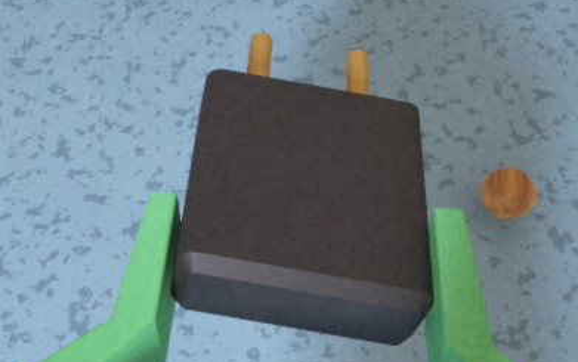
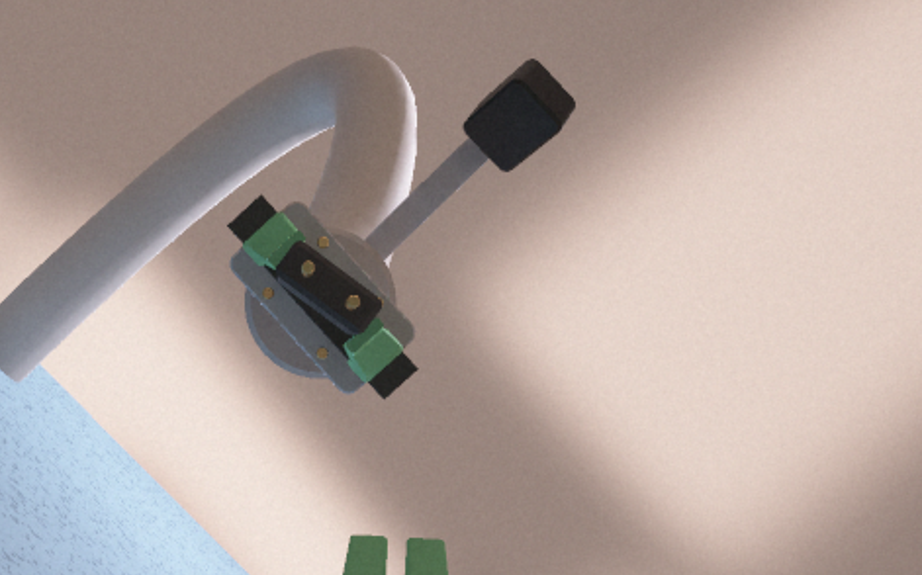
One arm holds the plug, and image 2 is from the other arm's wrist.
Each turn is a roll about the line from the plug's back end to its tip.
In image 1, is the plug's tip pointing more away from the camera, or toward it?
away
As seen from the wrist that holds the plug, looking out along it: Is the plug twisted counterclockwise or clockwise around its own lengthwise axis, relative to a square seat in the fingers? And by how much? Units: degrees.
11° clockwise
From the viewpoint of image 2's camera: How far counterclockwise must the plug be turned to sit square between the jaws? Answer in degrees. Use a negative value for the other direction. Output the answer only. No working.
-11
